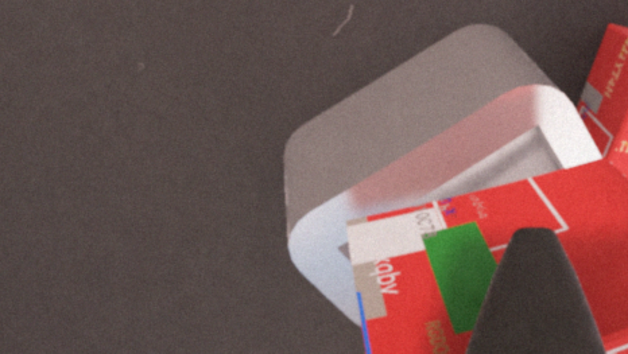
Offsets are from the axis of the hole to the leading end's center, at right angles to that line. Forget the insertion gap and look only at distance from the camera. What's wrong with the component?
Too close to the camera.
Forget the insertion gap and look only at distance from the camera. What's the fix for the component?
Move it away from the camera.
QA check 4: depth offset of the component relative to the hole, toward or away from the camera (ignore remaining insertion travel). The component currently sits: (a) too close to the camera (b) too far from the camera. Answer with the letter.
a
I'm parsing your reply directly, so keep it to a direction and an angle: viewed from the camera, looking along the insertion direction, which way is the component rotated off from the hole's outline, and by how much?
clockwise 22°
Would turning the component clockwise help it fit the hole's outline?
No.
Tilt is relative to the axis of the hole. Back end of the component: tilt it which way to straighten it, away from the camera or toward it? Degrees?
Away from the camera, 7°
